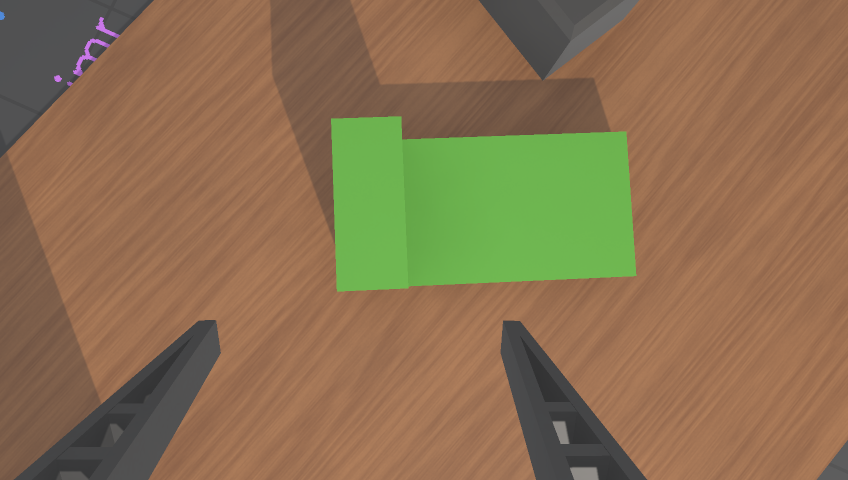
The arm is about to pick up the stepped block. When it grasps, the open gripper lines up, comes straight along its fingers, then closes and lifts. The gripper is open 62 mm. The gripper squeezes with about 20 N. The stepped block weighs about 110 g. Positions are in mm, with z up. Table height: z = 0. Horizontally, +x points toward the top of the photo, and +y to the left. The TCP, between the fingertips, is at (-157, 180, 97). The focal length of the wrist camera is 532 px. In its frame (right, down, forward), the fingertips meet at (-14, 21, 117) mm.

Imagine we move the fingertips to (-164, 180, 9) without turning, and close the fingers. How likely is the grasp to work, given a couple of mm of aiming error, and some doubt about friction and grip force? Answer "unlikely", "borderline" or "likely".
unlikely
